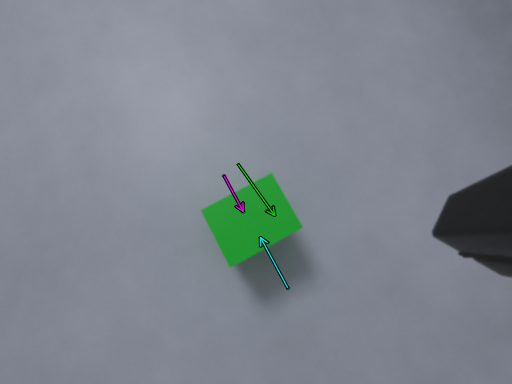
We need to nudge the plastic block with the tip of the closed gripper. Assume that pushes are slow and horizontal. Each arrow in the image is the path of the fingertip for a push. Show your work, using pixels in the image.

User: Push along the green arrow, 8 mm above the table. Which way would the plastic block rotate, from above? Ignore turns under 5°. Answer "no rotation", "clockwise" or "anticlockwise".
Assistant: Center of mass: (251, 223)
Path: (238, 164) to (274, 215)
Looking along the push, its line passes 16 mm left of the center of mass.
Pushing on the left turns it clockwise.
Answer: clockwise
